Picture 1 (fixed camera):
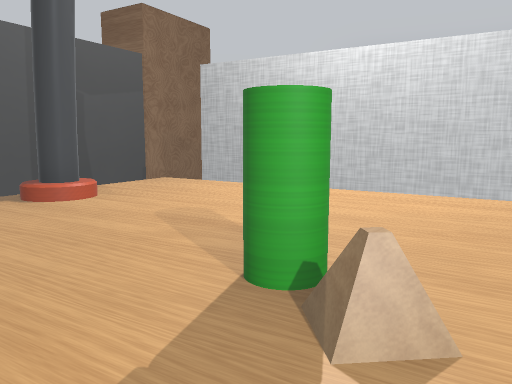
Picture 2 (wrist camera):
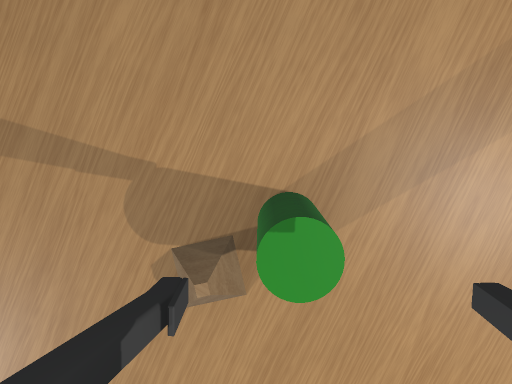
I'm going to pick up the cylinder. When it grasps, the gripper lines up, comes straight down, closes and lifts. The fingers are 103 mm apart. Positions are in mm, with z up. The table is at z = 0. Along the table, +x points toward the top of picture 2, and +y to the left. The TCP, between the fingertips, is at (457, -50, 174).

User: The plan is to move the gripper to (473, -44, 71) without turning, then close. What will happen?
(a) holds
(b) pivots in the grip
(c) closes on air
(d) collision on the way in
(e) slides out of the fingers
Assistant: e

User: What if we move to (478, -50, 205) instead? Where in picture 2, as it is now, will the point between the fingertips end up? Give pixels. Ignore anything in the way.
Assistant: (347, 260)

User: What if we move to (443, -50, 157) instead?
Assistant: (322, 309)
